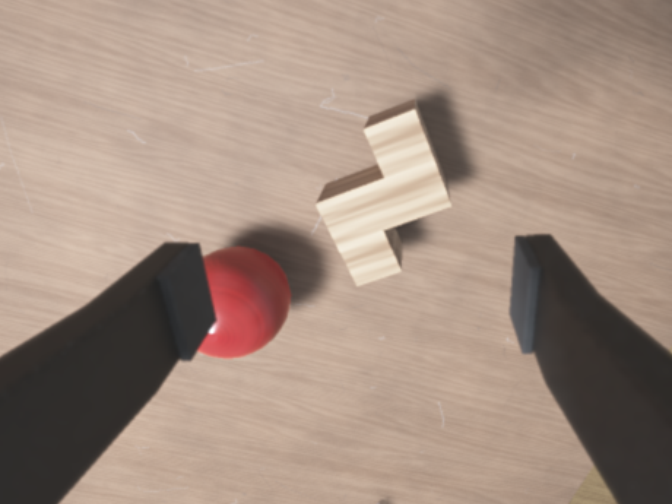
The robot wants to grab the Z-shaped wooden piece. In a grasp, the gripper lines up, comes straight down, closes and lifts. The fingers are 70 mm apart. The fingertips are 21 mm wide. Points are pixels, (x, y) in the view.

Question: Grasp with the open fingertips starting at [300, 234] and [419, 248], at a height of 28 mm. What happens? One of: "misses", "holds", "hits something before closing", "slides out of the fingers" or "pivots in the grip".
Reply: holds
